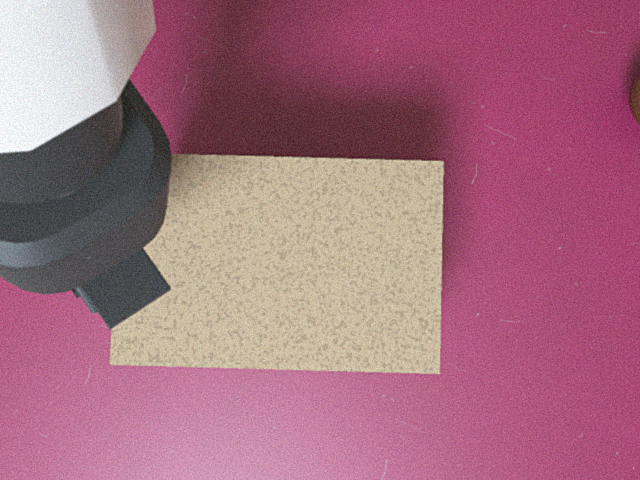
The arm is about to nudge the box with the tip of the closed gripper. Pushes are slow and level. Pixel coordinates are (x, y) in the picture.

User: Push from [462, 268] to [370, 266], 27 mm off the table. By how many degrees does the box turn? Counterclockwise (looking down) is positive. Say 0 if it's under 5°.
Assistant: 0
